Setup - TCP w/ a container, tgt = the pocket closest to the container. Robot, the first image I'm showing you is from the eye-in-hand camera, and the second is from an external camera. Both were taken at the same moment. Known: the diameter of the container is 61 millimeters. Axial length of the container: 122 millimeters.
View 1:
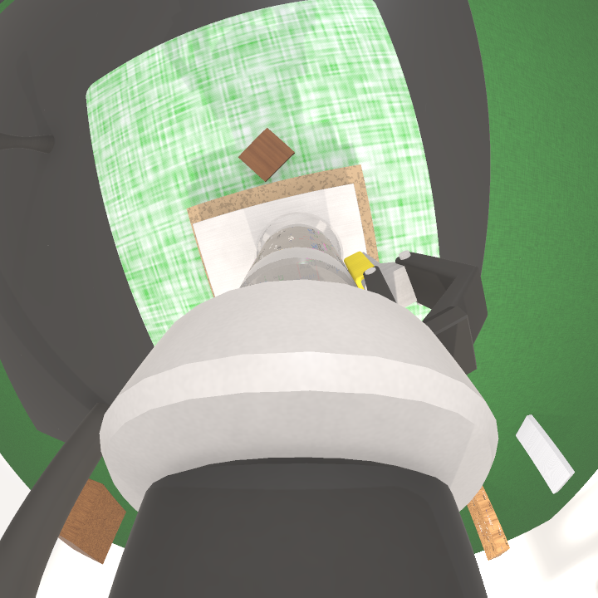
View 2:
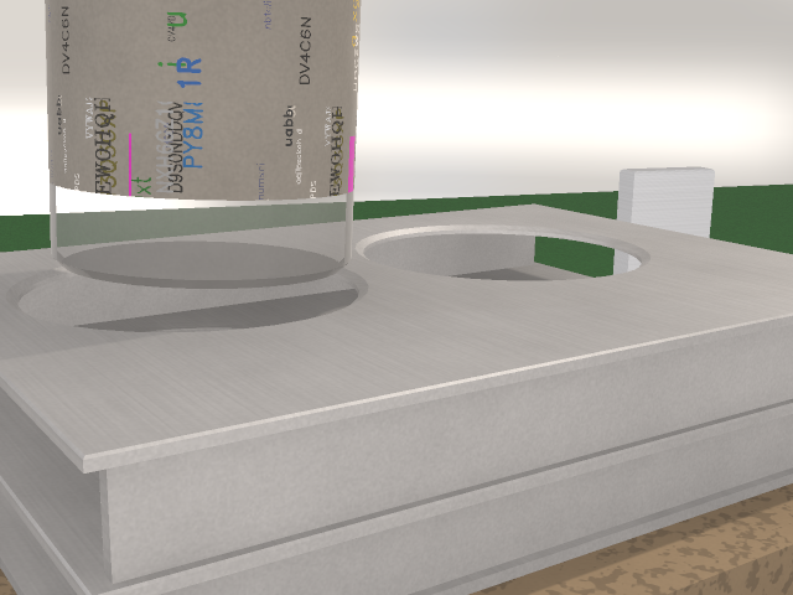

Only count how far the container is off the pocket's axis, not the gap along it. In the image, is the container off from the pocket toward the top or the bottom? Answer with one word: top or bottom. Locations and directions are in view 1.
bottom
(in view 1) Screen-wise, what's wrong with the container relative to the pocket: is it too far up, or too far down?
It's too far down on the screen.
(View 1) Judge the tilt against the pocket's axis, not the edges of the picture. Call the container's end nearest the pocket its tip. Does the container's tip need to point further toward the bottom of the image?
Yes
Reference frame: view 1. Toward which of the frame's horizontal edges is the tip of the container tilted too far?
Toward the top edge
